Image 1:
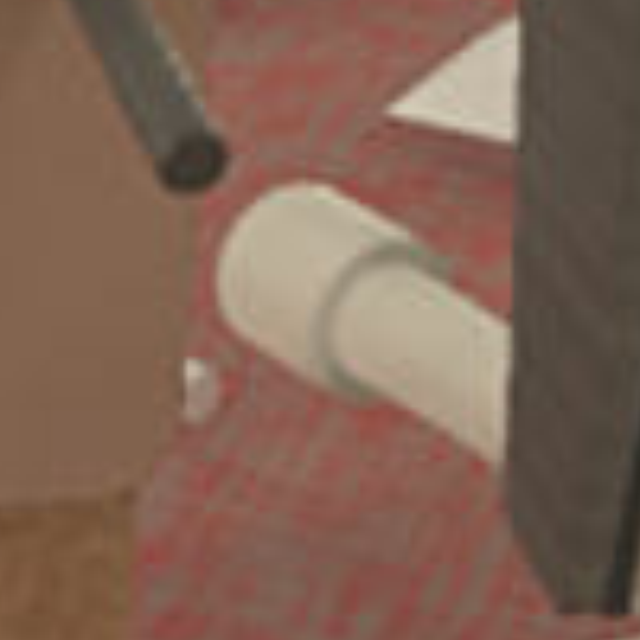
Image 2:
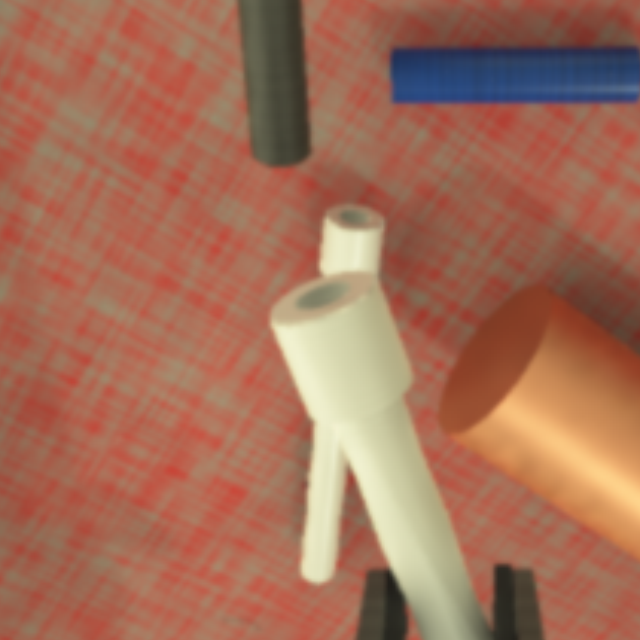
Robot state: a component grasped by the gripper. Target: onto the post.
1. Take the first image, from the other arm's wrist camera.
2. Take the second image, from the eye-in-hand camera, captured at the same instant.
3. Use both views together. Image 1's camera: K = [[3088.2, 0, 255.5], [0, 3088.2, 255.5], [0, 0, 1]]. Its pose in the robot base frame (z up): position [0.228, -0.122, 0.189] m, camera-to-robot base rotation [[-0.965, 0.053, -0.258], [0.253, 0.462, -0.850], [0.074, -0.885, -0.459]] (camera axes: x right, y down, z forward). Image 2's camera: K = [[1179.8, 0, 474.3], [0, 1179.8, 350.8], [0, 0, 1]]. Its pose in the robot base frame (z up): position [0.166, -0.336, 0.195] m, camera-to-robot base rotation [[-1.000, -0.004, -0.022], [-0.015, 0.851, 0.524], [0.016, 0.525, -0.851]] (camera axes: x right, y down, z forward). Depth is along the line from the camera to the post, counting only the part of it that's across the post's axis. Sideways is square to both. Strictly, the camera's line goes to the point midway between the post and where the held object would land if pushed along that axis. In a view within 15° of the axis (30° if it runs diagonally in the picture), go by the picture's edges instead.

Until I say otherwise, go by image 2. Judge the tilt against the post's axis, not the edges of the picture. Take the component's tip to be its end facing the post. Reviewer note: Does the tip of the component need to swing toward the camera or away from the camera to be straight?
The tip needs to swing 8° toward the camera.
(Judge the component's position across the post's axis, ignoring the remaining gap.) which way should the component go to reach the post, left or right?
left
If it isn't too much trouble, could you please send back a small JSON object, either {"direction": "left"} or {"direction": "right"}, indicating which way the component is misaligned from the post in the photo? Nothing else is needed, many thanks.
{"direction": "right"}
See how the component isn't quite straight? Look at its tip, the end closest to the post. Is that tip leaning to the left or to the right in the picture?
Left
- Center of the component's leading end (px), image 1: x=287, y=263
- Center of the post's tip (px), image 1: x=193, y=165
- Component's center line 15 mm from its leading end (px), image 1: x=428, y=349
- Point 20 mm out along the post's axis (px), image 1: x=273, y=311
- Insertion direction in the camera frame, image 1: [-0.25, -0.46, 0.85]
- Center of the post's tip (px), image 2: x=282, y=158
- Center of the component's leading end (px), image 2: x=322, y=295
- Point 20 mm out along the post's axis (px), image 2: x=297, y=358
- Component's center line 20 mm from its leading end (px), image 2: x=393, y=474
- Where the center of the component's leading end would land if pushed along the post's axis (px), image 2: x=313, y=157
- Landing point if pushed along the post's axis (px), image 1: x=232, y=167
